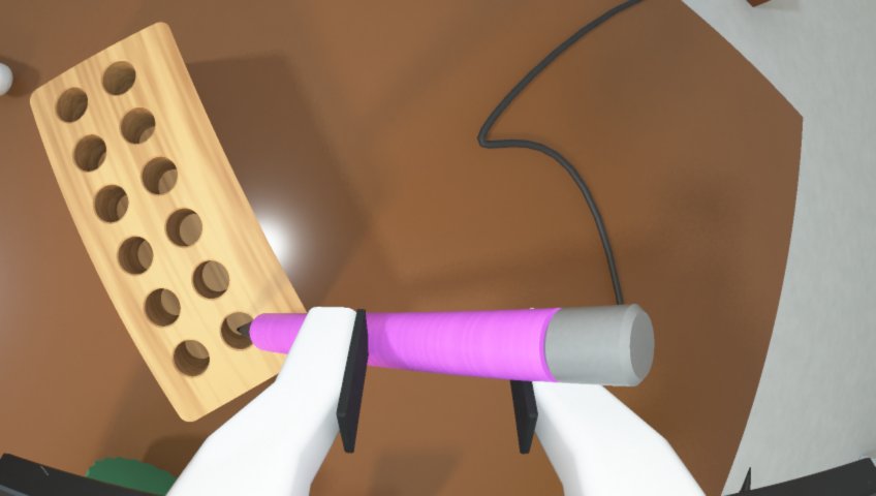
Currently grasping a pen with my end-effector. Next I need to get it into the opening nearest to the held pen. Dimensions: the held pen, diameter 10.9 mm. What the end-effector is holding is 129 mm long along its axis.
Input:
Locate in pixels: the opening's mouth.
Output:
(239,331)
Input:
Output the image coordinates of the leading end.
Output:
(237,329)
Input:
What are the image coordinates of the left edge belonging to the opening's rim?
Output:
(221,331)
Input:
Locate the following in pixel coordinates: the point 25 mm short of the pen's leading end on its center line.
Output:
(270,332)
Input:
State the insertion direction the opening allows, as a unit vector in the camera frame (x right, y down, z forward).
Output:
[-0.35, 0.00, 0.94]
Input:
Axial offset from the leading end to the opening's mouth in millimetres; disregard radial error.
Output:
Can't tell exactly when looking along the axis: roughly 0 to 7 mm. A side view would help.
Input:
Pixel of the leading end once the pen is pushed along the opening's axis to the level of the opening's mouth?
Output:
(238,329)
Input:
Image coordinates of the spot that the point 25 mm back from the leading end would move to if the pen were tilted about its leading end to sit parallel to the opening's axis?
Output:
(234,344)
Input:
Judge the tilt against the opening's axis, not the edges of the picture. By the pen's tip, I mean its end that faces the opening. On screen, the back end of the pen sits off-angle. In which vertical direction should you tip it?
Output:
Down
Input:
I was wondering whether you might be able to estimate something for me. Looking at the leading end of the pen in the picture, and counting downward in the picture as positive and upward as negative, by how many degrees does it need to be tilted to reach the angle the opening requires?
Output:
-6°
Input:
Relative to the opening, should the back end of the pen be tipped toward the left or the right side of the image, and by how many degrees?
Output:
Toward the left side, 25 degrees
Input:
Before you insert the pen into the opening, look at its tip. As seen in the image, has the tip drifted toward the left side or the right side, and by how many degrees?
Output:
The left side, 25 degrees
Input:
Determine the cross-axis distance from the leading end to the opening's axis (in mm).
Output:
0.8
